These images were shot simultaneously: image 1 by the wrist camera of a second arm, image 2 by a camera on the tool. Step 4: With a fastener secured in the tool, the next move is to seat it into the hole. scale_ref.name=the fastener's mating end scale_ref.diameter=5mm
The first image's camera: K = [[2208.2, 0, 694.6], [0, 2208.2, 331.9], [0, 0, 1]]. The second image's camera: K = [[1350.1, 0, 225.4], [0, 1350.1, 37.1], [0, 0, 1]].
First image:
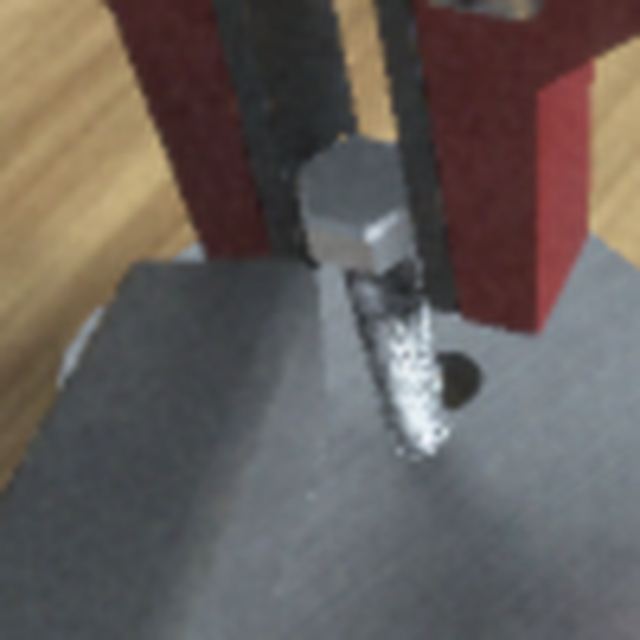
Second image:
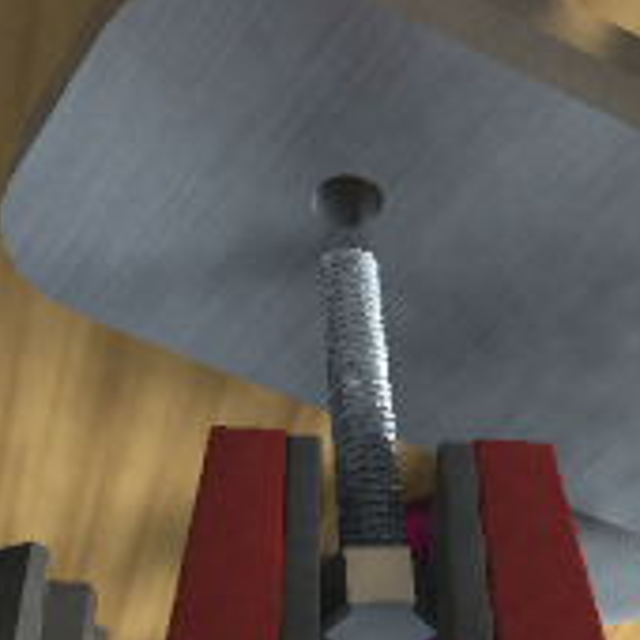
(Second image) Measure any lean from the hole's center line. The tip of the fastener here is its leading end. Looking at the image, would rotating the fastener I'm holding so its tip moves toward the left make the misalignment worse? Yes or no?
Yes

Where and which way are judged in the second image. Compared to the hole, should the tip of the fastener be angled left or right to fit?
Right.

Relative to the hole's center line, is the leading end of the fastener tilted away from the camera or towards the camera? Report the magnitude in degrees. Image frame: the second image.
towards, 6.2°

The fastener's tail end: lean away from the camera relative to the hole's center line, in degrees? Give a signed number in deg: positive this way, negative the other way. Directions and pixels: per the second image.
6.2

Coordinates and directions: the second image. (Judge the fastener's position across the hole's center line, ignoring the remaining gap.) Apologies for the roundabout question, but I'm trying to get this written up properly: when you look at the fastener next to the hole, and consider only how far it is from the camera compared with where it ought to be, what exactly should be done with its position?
Move it closer to the camera

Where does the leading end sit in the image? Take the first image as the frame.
(417, 429)

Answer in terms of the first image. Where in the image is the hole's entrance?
(444, 381)

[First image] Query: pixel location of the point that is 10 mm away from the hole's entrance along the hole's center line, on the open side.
(429, 299)

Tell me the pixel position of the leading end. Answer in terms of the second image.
(348, 264)

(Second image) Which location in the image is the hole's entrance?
(347, 201)

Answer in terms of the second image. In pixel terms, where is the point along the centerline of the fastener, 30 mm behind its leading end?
(377, 610)

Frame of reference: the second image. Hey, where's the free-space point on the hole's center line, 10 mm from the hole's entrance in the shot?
(350, 290)

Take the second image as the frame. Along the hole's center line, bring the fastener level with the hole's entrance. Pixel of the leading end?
(348, 251)

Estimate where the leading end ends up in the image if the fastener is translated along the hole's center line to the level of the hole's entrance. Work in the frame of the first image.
(420, 441)

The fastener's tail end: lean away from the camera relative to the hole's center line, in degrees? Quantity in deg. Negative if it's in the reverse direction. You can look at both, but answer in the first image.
-6.4
